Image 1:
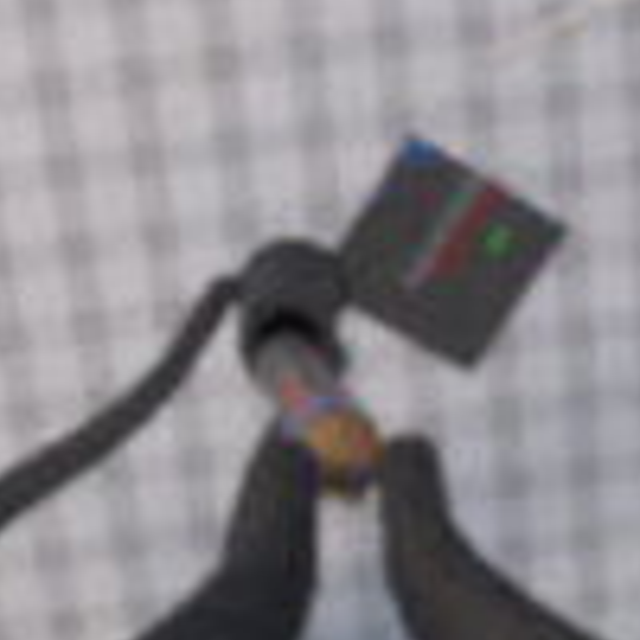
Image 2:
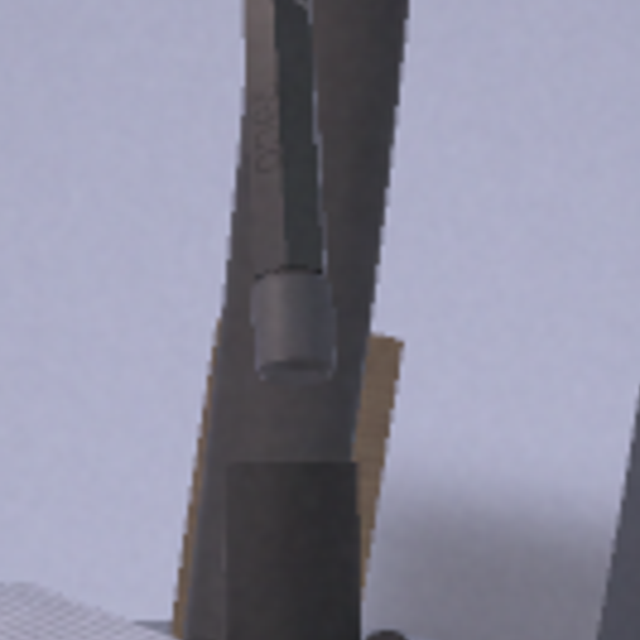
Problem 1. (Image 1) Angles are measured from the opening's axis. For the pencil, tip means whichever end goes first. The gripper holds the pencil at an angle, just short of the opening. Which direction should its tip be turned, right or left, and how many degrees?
Right, 4.1 degrees
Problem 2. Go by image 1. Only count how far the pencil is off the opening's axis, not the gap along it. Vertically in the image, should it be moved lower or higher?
Higher
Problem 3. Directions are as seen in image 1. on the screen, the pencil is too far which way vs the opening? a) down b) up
a
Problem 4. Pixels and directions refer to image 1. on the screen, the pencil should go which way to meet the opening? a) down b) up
b
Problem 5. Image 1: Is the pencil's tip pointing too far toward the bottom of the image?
Yes
